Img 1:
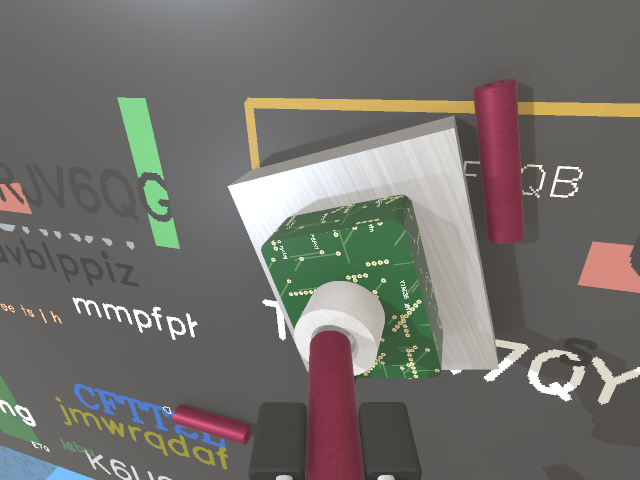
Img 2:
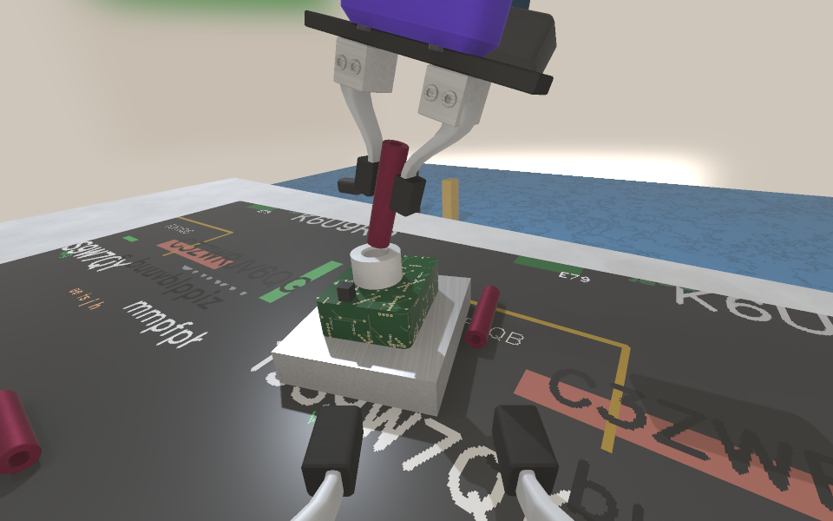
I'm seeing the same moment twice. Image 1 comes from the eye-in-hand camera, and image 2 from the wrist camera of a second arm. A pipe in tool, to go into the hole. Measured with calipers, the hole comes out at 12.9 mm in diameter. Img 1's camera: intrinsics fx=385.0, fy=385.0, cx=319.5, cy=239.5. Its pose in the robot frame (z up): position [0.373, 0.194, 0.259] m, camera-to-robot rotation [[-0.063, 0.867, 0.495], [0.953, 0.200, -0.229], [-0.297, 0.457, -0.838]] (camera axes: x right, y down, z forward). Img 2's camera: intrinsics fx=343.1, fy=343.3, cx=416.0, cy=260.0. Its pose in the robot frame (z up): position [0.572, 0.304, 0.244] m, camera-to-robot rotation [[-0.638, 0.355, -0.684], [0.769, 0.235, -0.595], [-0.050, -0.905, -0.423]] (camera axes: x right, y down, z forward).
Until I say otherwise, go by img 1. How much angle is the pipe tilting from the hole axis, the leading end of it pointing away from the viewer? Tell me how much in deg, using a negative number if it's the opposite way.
7
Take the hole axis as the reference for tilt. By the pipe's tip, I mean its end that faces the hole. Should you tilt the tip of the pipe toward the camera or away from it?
toward
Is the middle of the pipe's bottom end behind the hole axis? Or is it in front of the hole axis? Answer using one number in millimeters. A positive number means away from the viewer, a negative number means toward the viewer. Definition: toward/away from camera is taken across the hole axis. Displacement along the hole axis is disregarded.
-3
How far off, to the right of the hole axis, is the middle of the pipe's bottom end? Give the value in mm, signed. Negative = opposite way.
-1
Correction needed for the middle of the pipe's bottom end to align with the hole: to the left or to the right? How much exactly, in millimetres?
1 mm right
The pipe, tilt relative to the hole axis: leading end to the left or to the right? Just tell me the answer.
left
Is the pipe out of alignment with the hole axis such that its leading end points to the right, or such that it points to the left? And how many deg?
16° left
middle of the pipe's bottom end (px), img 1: (330,346)
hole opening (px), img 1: (334,344)
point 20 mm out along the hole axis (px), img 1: (314,395)
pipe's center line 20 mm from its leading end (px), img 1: (332,402)
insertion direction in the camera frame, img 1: [0.30, -0.46, 0.84]
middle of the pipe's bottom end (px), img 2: (378,242)
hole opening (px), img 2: (375,251)
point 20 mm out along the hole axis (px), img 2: (371,215)
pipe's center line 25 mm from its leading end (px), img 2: (386,199)
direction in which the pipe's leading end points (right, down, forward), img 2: [-0.21, 0.81, 0.54]
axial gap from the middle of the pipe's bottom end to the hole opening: 4 mm
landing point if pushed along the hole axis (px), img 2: (379,249)
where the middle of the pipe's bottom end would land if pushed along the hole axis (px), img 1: (334,336)
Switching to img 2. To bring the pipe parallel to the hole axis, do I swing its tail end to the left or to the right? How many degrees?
14° left
